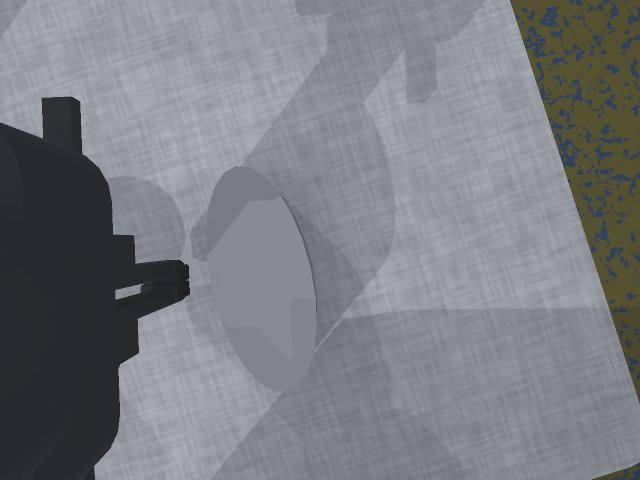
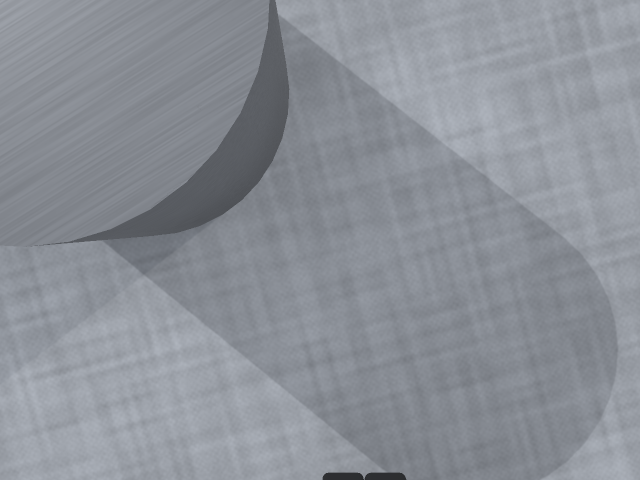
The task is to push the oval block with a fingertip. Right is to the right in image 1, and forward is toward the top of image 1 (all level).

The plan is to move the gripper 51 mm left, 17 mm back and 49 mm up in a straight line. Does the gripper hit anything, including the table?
No
